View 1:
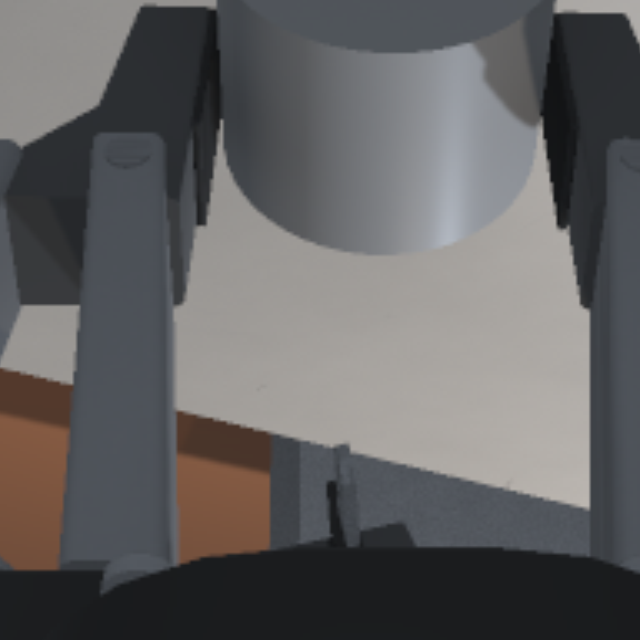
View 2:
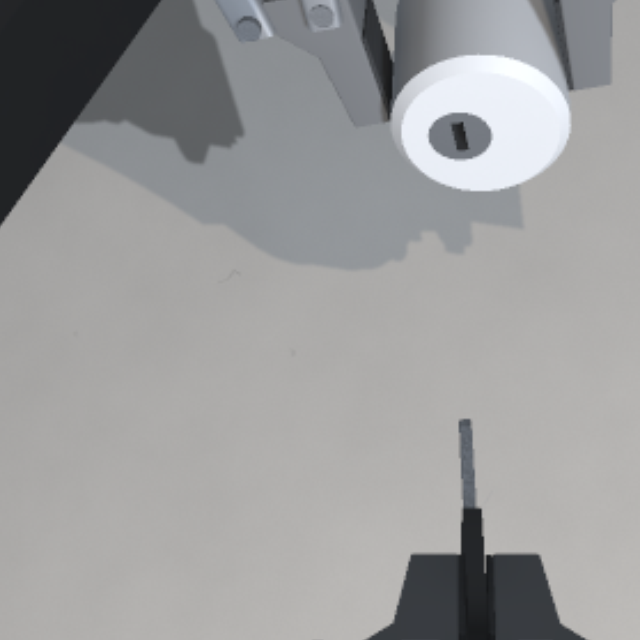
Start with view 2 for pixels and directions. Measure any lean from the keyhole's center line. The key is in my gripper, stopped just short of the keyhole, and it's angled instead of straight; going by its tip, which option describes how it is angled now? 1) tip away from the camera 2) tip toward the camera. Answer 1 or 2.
1
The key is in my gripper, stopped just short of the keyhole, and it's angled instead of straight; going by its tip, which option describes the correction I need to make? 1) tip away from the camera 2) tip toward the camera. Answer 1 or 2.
2
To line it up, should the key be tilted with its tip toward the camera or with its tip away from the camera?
Tilt it 2° with its tip toward the camera.
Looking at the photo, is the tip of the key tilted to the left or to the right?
To the left.
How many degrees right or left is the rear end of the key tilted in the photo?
3° right.
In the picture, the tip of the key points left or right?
left
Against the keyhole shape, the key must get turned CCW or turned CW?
CCW
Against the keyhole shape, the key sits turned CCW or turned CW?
CW
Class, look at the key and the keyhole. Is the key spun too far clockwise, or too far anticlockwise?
clockwise
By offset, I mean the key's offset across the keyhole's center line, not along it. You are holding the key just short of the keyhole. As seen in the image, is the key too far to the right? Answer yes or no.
Yes
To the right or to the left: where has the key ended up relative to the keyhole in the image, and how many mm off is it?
To the right, 1 mm
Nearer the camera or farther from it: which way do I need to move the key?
Nearer the camera.
